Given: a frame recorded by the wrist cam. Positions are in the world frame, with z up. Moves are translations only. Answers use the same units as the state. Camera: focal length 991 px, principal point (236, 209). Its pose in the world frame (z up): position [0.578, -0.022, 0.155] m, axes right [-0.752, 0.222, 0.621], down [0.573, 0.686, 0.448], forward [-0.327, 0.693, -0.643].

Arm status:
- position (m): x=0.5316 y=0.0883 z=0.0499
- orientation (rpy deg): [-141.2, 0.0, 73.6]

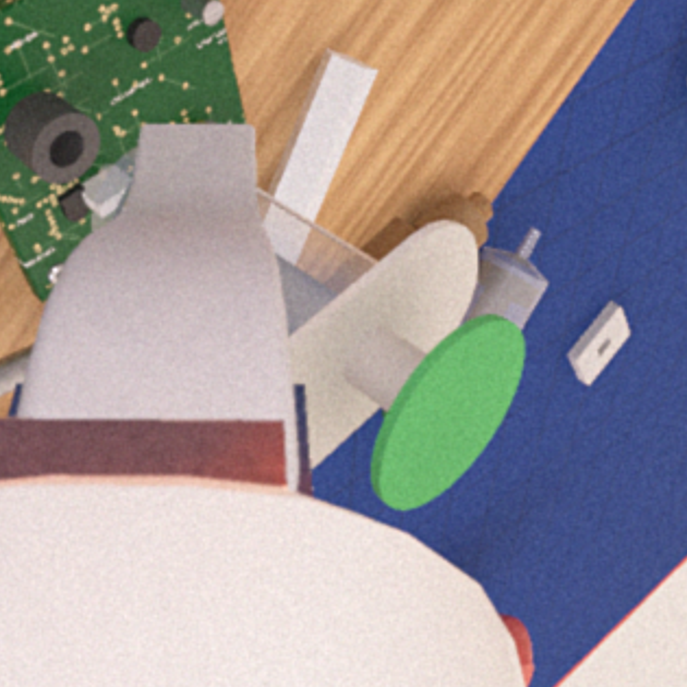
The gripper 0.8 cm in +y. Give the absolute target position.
x=0.5316 y=0.0963 z=0.0499

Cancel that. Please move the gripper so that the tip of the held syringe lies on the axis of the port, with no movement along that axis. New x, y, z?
x=0.5332 y=0.0876 z=0.0499

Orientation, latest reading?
[-141.2, 0.0, 73.6]
